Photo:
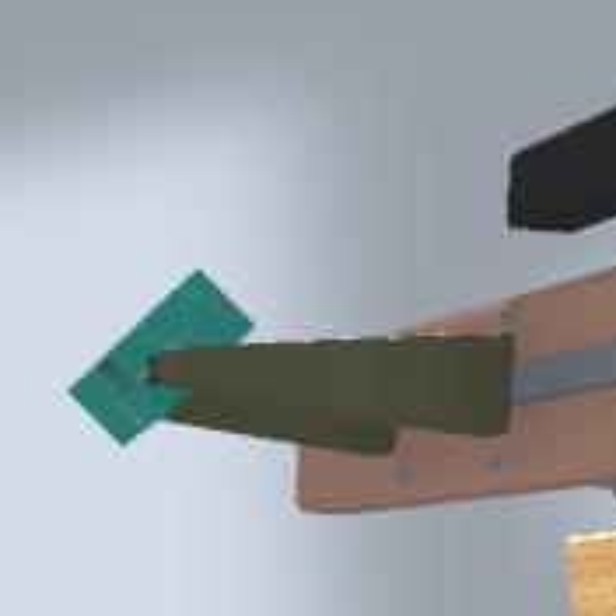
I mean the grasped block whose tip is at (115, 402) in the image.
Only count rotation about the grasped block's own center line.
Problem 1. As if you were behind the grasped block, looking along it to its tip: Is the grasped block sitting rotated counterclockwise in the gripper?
No
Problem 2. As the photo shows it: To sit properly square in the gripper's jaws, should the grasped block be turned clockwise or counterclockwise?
Clockwise
